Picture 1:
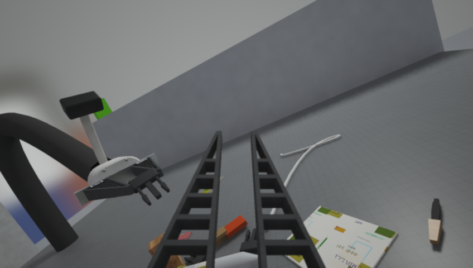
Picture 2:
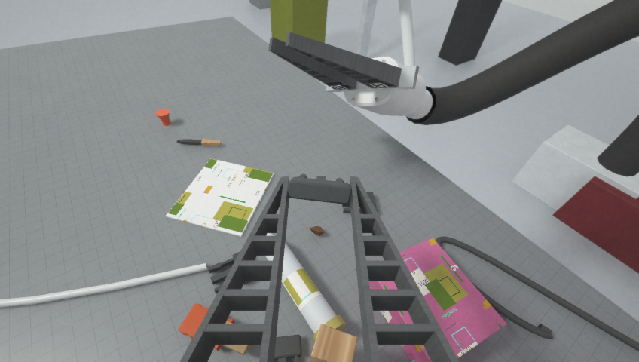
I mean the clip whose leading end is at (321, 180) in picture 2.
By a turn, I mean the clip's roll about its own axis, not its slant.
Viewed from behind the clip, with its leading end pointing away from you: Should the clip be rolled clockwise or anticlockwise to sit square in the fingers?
anticlockwise
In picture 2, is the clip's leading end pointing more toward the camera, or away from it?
away
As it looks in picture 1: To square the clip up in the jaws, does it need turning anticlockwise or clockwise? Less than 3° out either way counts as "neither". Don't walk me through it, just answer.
clockwise
